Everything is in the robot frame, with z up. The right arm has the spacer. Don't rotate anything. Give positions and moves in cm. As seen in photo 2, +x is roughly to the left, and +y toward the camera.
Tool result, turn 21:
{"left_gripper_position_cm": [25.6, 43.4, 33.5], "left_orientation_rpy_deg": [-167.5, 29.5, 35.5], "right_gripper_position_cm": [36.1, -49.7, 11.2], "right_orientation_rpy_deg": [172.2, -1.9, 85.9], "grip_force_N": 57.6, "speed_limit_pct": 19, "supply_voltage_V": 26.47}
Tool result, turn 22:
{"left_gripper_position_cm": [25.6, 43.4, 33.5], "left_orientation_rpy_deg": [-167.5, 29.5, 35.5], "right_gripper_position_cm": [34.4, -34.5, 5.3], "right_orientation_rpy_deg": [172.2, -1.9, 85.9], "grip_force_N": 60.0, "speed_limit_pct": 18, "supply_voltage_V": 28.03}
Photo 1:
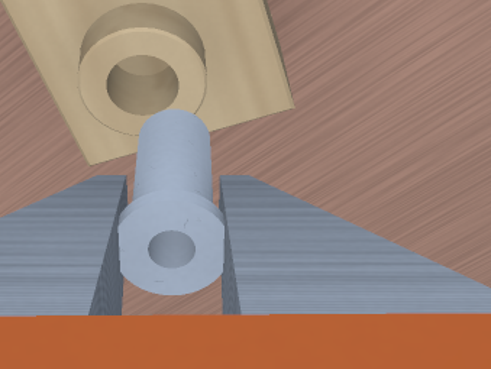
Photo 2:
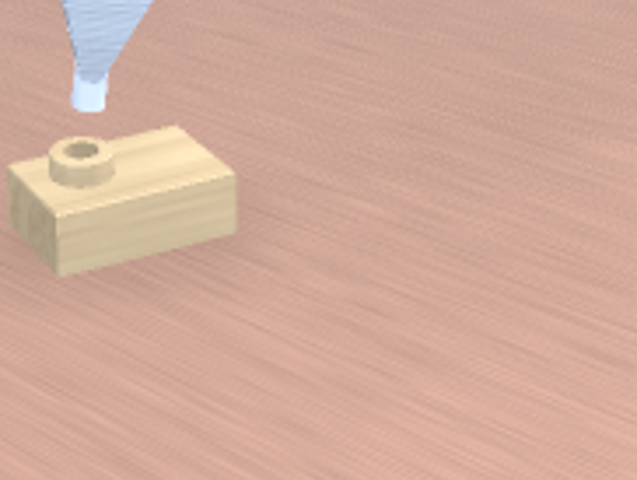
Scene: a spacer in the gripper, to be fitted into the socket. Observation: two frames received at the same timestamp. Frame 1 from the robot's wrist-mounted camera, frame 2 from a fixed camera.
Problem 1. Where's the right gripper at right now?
[34.4, -34.5, 5.3]
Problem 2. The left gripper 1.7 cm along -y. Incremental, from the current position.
[0.0, -1.7, 0.0]
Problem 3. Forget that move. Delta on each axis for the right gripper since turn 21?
[-1.7, 15.2, -5.9]
